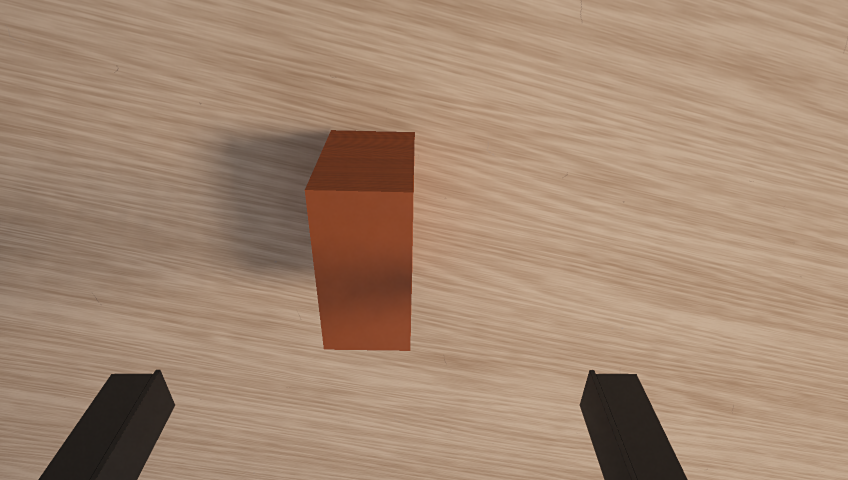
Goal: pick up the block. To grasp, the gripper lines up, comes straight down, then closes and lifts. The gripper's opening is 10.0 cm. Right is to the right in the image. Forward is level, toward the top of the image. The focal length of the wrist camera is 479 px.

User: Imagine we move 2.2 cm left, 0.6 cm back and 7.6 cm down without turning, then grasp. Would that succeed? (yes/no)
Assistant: yes

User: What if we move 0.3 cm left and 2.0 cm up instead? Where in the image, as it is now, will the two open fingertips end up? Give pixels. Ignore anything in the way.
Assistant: (112, 466) and (598, 465)

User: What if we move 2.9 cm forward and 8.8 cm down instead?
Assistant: (252, 138) and (529, 140)
